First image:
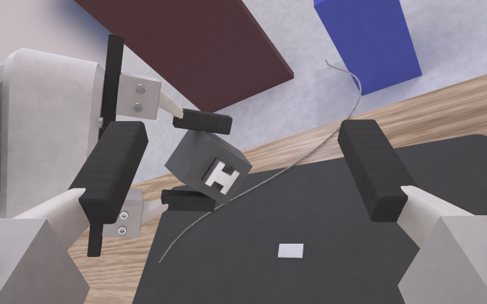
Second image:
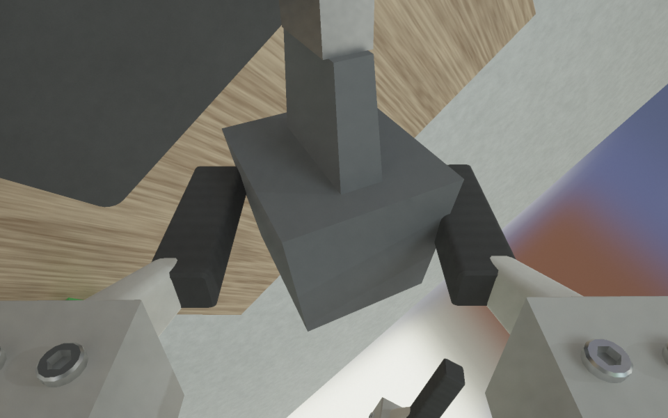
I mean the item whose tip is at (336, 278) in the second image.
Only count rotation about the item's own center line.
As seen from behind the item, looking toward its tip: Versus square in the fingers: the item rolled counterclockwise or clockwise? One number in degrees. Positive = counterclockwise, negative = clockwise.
+25
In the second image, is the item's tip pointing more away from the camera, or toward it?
Away
